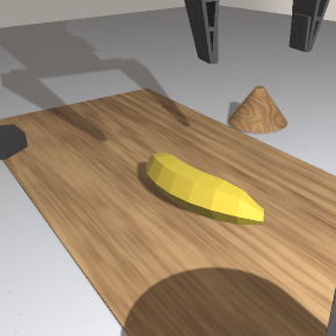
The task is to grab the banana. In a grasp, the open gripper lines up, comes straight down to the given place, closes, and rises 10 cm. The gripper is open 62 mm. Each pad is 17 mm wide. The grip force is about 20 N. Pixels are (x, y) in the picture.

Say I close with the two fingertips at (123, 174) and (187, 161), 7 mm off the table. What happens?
It's held firmly, and lifts cleanly.
